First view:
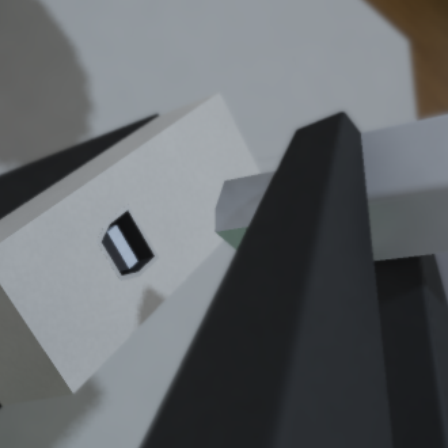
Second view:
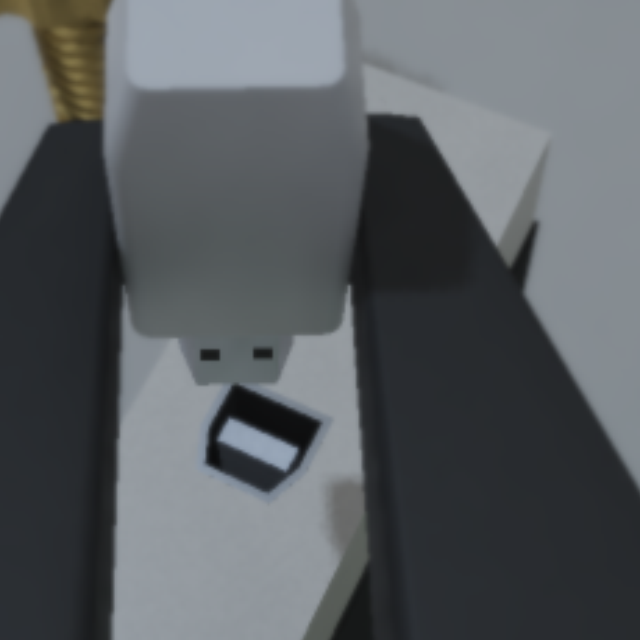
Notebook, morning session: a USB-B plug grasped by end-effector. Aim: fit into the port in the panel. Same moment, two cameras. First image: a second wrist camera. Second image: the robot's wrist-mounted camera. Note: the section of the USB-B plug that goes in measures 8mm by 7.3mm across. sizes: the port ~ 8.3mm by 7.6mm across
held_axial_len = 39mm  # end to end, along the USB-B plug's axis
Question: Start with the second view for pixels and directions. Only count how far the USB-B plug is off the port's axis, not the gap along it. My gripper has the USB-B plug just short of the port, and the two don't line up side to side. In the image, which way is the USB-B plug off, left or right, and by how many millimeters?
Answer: Left, 0.8 mm
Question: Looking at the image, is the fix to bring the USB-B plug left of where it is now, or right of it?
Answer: The fix is to bring it right.
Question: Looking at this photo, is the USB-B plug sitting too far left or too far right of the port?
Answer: It's sitting too far left.
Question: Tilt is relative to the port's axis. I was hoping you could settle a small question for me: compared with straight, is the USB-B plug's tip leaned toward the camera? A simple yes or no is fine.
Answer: No
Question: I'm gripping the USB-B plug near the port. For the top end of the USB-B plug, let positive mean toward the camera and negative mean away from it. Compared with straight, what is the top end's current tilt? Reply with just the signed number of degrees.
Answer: 4
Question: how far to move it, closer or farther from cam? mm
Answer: farther, 1.4 mm
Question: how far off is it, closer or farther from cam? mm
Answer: closer, 1.4 mm
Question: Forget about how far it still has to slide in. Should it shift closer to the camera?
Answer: No
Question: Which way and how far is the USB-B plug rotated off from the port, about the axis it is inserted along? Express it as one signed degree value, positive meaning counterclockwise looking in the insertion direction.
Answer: +28°
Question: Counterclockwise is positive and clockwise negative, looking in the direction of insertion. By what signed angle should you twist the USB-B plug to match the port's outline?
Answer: -28°
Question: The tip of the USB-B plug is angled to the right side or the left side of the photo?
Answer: It is angled to the left side.
